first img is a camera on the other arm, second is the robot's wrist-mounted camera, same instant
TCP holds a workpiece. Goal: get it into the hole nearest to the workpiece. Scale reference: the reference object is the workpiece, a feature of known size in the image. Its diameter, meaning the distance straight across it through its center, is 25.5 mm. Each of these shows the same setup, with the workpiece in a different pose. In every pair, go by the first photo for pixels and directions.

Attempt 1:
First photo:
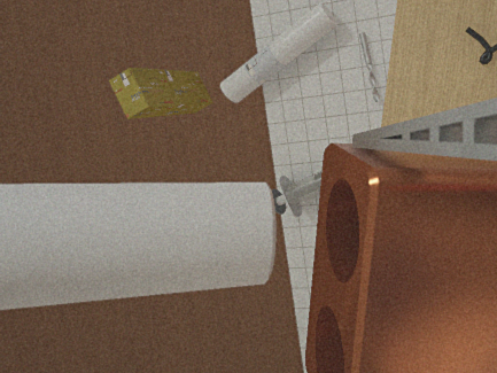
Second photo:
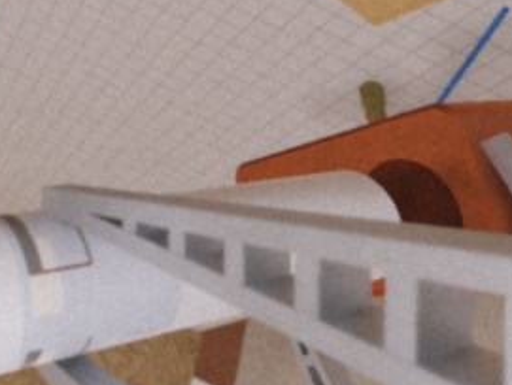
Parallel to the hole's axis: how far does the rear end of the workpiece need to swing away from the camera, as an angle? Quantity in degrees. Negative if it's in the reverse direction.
0

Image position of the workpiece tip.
(267, 231)

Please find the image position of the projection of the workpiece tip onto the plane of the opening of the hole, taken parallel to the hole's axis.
(341, 228)

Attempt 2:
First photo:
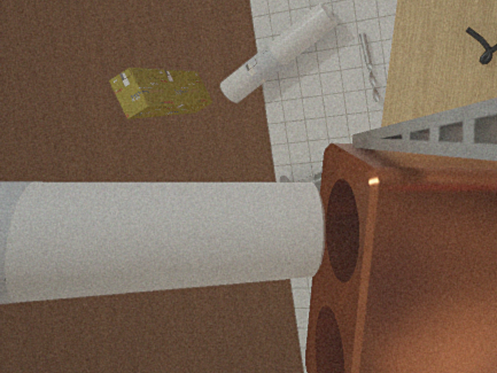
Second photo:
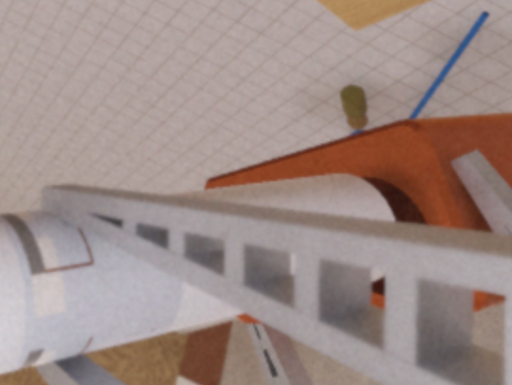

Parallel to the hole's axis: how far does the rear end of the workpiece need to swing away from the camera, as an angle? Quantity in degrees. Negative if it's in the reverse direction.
0

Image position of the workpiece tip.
(313, 228)

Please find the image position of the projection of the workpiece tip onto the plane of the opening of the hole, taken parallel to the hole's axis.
(337, 227)

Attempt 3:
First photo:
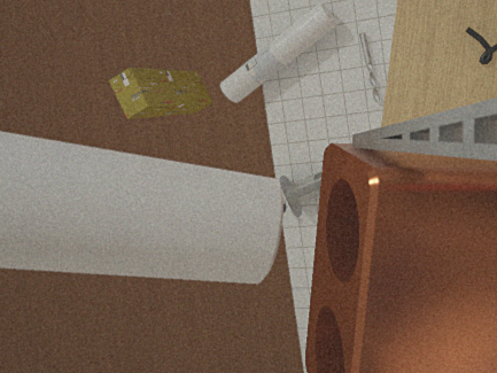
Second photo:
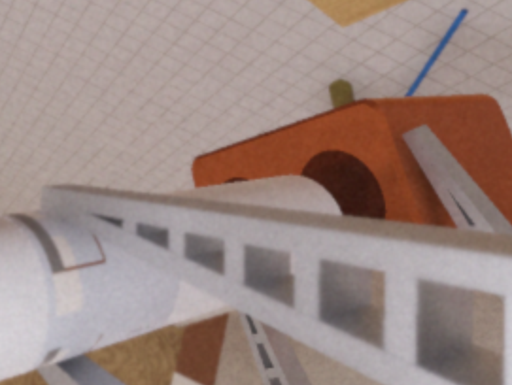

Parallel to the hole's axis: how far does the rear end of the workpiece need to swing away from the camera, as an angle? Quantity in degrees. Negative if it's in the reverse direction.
+5

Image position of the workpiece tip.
(268, 229)

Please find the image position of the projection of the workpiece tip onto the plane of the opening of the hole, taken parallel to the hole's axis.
(347, 226)

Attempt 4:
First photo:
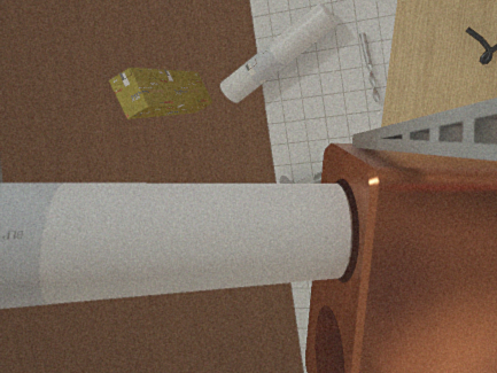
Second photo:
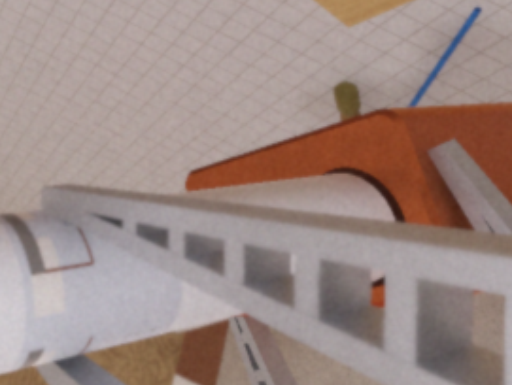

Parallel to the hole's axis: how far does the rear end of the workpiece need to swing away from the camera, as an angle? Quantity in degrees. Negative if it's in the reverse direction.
0

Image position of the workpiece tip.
(338, 229)

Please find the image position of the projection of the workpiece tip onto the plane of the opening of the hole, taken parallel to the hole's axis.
(340, 229)
